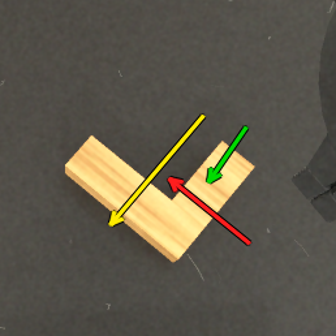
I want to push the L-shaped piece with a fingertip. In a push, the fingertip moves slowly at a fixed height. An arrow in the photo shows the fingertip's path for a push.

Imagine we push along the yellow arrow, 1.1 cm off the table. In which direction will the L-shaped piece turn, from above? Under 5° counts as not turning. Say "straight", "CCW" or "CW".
CCW
